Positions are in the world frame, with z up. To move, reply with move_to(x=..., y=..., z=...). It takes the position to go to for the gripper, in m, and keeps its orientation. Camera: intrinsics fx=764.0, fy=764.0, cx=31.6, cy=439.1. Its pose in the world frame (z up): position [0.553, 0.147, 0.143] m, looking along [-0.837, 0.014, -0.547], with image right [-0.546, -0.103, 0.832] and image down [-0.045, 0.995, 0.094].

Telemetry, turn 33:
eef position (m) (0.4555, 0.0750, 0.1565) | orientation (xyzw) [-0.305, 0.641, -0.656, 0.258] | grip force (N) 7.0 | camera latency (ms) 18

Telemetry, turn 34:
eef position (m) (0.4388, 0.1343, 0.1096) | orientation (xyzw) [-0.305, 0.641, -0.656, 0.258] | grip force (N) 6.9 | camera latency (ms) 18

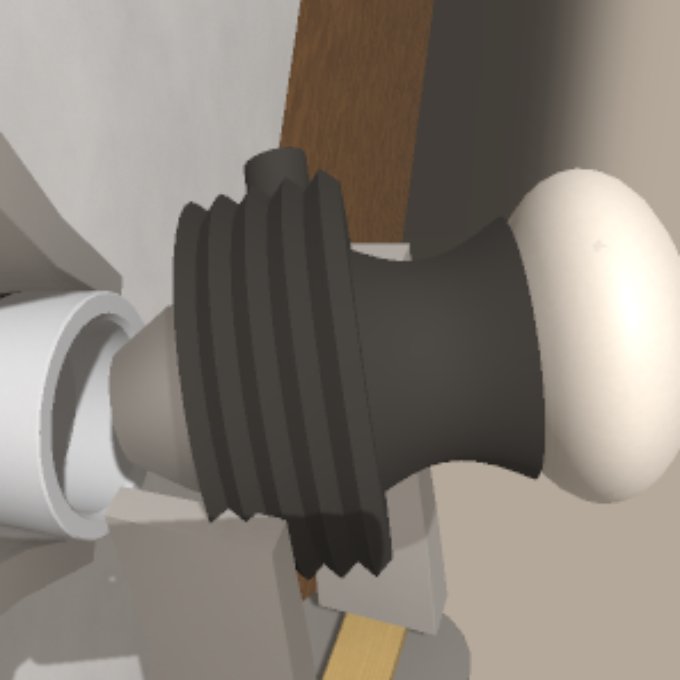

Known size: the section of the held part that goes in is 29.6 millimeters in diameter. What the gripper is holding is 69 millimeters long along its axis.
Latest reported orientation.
[-0.305, 0.641, -0.656, 0.258]

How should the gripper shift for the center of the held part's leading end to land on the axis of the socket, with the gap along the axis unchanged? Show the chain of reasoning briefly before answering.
Now at (0.4388, 0.1343, 0.1096)
Move by (-0.0021, 0.0020, 0.0000)
x: 0.4388 - 0.0021 = 0.4367
y: 0.1343 + 0.0020 = 0.1363
z: 0.1096 + 0.0000 = 0.1096
Answer: move_to(x=0.4367, y=0.1363, z=0.1096)
